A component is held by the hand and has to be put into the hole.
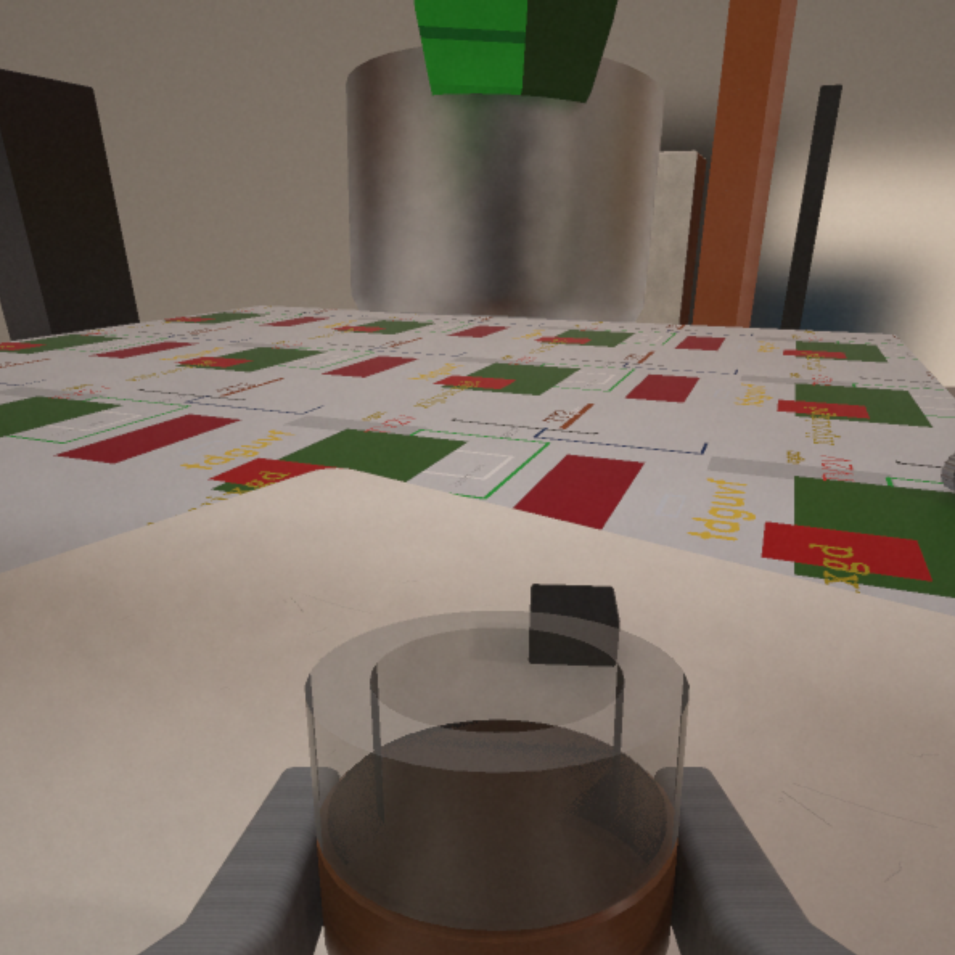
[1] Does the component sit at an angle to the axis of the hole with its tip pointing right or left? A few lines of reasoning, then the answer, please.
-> Tip at [497, 316]
20 mm back along its center line: [506, 66]
If it were straight, that would be at [497, 71]
The difference has a component of 9.4 px right
At about 11.7 px/mm, that's 9.4 / 11.7 = 0.8 mm
Its rear end leans asin(0.8 / 20) = 2° that way, so its tip points left
Answer: left
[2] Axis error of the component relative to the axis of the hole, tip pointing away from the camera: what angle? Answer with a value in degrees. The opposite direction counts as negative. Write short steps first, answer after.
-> Tip at [497, 316]
20 mm back along its center line: [506, 66]
If it were straight, that would be at [497, 71]
The difference has a component of 5.2 px closer to the camera
At about 4.63 px/mm, that's 5.2 / 4.63 = 1.1 mm
Its rear end leans asin(1.1 / 20) = 3° that way, so its tip points farther from the camera
Answer: +3
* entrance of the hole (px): [497, 671]
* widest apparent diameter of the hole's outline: 254 px
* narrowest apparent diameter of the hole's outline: 105 px
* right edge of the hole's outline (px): [622, 671]
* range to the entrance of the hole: 7.8 cm
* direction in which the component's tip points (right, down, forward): [-0.04, 0.94, 0.33]
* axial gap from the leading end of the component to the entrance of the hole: 36.1 mm
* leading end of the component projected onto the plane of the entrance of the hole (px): [497, 671]
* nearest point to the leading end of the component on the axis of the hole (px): [497, 316]
